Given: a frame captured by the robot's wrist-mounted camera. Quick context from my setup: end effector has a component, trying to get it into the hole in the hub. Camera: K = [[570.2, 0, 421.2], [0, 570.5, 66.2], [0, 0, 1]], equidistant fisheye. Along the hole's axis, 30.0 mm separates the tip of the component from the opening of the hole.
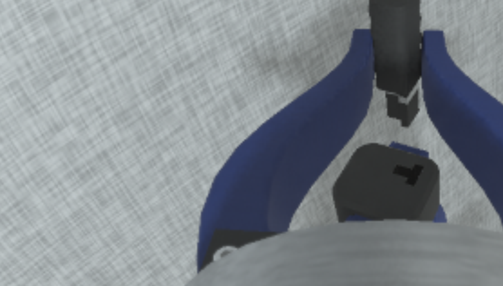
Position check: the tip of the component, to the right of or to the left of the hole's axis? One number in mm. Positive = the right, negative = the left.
-1

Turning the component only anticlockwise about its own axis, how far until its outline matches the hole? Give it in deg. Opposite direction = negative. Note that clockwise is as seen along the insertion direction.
+2

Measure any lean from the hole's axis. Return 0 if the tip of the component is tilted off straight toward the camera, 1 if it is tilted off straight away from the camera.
0

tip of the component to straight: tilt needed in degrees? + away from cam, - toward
+3°

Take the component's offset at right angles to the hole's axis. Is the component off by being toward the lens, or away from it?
Away from the lens, 2 mm.

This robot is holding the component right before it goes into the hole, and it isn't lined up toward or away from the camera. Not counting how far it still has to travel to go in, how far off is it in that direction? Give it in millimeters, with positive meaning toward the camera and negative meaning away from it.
-2 mm
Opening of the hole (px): (406, 171)
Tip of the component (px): (401, 116)
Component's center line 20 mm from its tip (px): (399, 73)
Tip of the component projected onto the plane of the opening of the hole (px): (404, 169)
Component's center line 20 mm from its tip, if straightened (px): (399, 75)
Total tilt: 4 degrees
